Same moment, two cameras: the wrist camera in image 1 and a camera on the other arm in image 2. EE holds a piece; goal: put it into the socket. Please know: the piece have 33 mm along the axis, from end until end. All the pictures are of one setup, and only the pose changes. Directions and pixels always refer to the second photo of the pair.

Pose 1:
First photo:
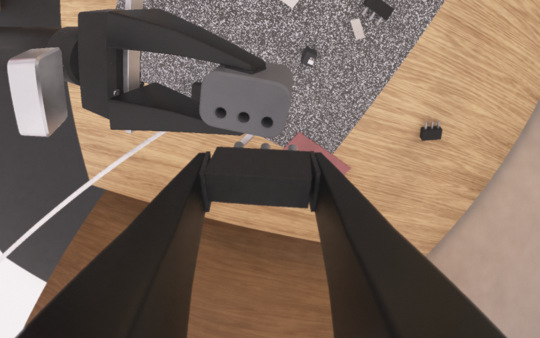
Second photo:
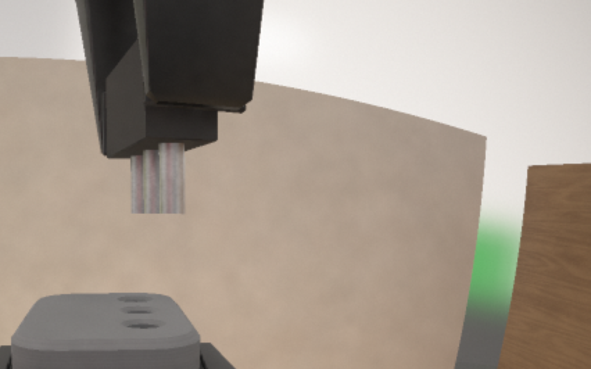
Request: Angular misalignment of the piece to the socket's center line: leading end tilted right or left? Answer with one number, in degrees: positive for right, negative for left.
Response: 0
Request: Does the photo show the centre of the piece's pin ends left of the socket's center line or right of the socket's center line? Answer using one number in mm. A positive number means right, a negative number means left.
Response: +3.2
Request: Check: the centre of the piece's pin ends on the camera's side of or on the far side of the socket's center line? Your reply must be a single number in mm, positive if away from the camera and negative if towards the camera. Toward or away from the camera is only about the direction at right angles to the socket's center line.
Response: +14.3
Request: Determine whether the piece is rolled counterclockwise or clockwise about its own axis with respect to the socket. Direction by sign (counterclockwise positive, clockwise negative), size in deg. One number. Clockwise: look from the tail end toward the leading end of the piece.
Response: +10
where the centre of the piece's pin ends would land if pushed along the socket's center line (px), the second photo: x=155, y=297

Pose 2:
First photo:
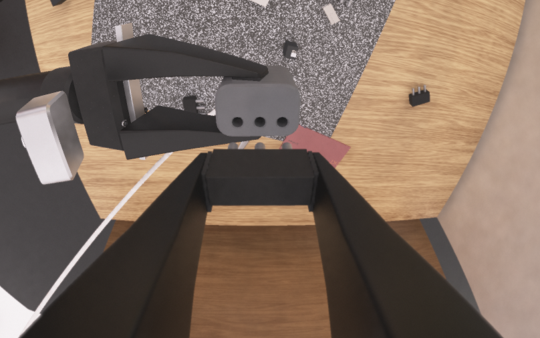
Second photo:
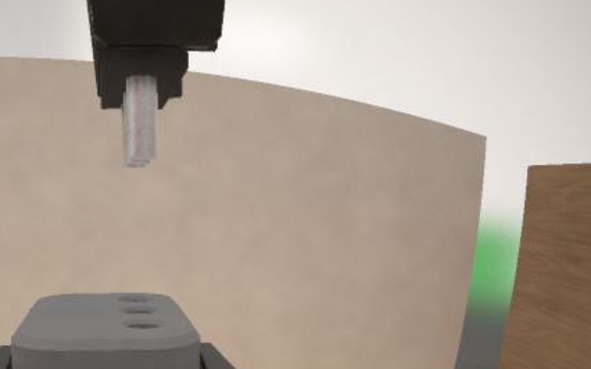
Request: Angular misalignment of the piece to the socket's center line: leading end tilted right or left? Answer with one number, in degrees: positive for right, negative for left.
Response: 0
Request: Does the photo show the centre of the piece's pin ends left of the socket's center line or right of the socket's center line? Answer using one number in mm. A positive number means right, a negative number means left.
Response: 0.0
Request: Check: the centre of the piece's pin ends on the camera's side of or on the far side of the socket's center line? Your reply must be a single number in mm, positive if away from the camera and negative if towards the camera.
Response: 0.0
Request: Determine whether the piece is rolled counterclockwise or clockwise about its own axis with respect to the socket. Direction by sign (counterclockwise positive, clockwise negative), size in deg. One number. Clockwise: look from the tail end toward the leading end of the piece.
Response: 0
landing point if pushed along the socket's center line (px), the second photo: x=138, y=309

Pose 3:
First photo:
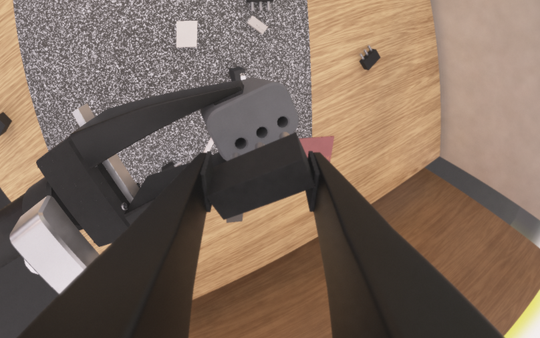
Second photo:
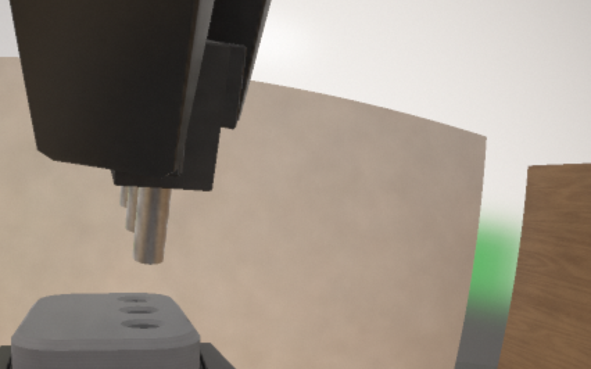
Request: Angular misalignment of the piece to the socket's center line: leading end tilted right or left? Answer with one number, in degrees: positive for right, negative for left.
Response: -5
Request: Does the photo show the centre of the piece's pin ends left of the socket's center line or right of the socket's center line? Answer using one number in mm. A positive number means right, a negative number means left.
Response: +0.1
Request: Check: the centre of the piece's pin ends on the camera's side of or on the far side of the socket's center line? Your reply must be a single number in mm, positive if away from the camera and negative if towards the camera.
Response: -6.1
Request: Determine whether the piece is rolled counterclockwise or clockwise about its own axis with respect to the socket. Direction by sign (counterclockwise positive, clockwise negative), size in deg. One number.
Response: +4
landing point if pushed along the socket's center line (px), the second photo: x=139, y=316

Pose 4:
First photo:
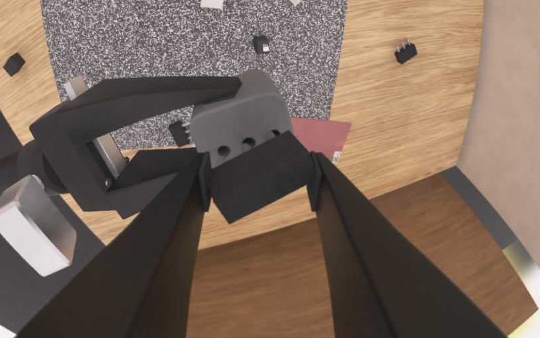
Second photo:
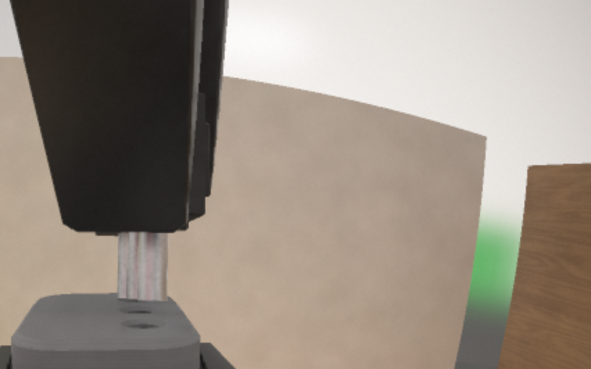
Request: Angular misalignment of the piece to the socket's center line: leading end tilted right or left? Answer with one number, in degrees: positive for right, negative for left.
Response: -1
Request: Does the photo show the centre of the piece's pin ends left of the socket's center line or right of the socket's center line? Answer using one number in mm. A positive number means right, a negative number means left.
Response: +0.1
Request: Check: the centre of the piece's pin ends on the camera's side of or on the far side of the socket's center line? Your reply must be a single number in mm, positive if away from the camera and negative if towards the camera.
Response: -2.0
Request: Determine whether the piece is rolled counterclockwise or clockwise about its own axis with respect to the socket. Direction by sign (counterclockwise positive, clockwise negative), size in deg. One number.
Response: +6
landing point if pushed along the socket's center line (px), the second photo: x=139, y=311

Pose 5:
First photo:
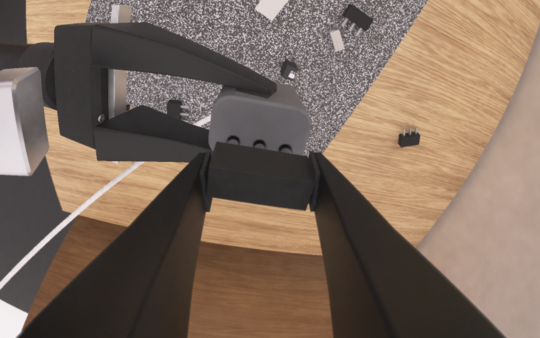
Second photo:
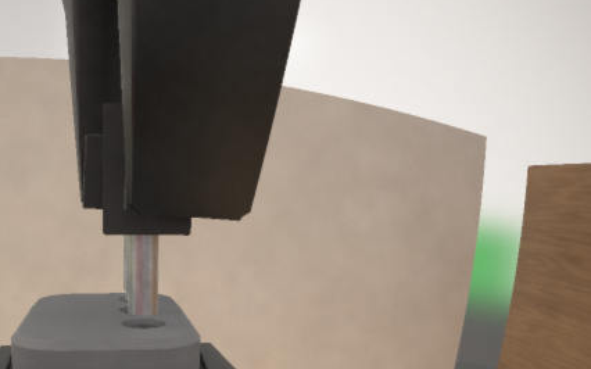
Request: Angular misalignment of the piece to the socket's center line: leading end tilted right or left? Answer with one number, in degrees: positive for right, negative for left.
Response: -1
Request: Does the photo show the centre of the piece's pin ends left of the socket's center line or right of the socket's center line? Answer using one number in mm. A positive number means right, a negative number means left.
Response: 0.0
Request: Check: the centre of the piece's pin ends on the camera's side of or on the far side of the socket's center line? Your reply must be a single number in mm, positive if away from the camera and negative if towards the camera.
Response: +0.1
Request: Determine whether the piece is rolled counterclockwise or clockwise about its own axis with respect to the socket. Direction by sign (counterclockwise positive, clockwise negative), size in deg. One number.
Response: 0
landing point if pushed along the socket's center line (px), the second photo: x=138, y=309

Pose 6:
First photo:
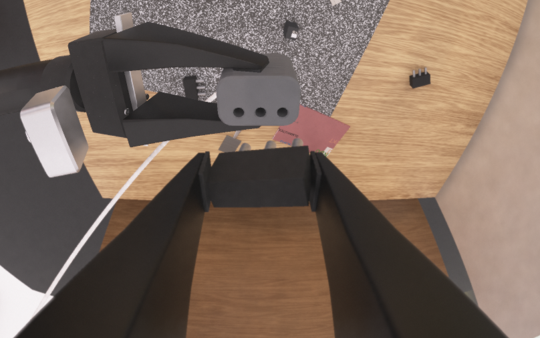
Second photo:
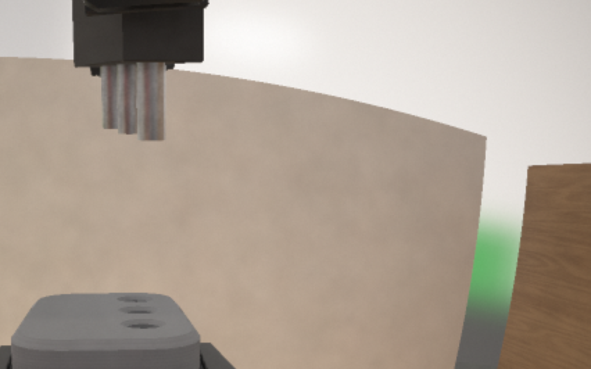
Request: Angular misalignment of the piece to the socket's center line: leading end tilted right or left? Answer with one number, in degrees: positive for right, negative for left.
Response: 0
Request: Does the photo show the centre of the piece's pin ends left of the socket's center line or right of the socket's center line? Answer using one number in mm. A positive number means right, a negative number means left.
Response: -1.3
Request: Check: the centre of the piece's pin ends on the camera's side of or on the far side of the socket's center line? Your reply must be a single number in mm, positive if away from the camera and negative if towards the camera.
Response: +4.6
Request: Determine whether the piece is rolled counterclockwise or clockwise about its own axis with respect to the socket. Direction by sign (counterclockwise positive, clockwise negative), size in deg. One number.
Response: +14
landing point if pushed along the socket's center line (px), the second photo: x=132, y=305
